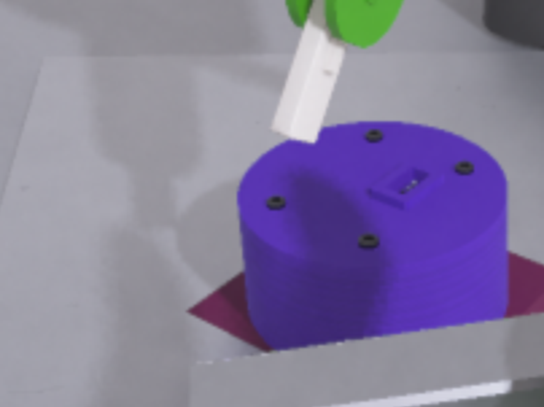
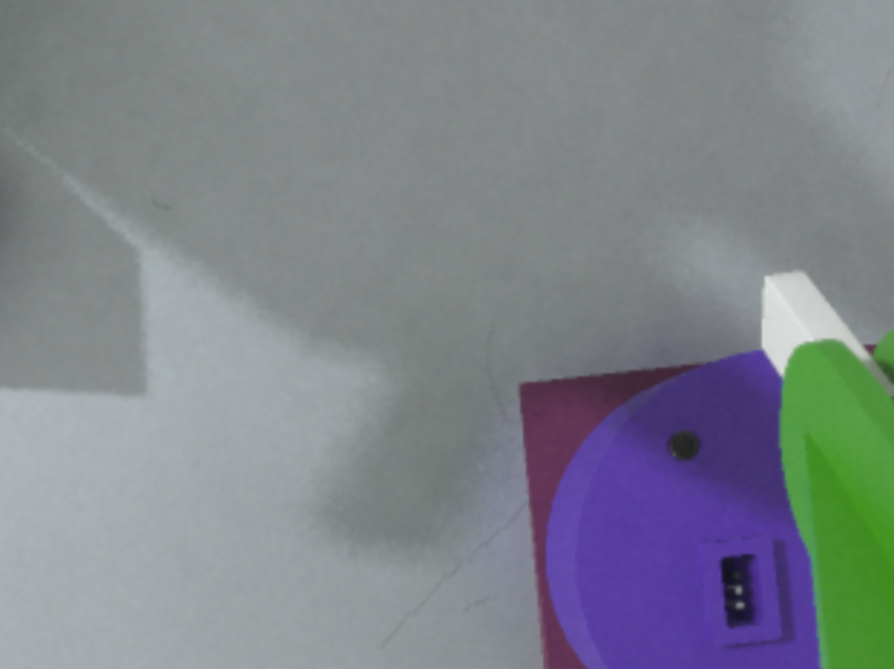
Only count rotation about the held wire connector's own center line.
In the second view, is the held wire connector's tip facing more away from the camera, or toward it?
Away
